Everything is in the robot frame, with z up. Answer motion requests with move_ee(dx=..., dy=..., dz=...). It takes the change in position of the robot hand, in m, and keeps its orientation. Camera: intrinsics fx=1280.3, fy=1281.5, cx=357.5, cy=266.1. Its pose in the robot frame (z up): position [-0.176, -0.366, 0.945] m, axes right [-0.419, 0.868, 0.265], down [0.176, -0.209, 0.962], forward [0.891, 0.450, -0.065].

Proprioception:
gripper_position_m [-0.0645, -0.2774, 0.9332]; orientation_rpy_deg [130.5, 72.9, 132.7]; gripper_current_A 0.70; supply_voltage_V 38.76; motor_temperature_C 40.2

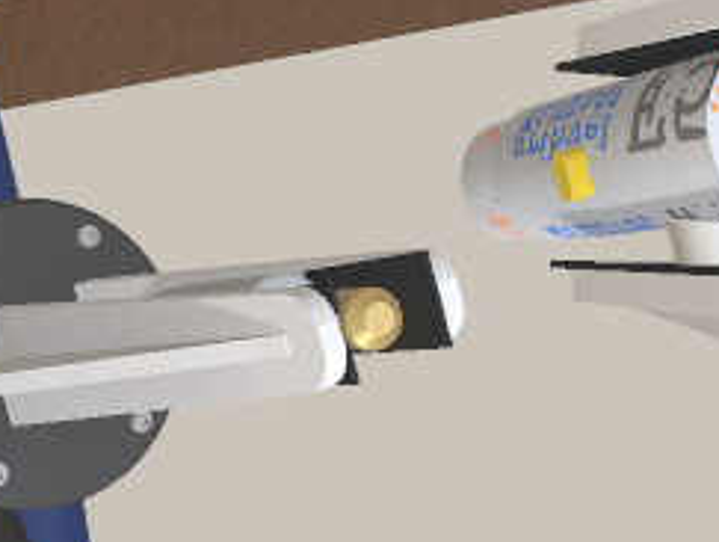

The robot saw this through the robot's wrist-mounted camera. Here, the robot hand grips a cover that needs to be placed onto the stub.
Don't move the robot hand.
move_ee(dx=0.0000, dy=0.0000, dz=0.0000)

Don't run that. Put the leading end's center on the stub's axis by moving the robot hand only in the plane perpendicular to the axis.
move_ee(dx=0.0025, dy=-0.0173, dz=0.0132)
